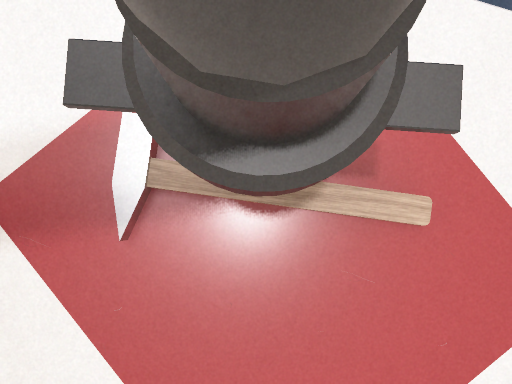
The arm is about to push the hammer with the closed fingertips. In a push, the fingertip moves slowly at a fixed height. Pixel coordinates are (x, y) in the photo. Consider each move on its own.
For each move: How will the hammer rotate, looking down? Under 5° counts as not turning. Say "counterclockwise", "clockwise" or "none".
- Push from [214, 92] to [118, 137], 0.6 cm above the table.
counterclockwise
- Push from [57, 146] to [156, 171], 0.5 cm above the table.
none
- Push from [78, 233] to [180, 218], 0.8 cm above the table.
counterclockwise
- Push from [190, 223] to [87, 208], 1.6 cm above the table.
clockwise
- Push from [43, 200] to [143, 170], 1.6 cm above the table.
none
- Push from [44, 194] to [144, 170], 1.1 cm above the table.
none
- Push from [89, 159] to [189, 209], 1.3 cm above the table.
counterclockwise
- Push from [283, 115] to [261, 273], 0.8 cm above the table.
clockwise
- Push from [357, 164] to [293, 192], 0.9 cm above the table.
clockwise
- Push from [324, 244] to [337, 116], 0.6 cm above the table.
counterclockwise
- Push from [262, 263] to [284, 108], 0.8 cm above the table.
counterclockwise
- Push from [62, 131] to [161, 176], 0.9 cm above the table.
none
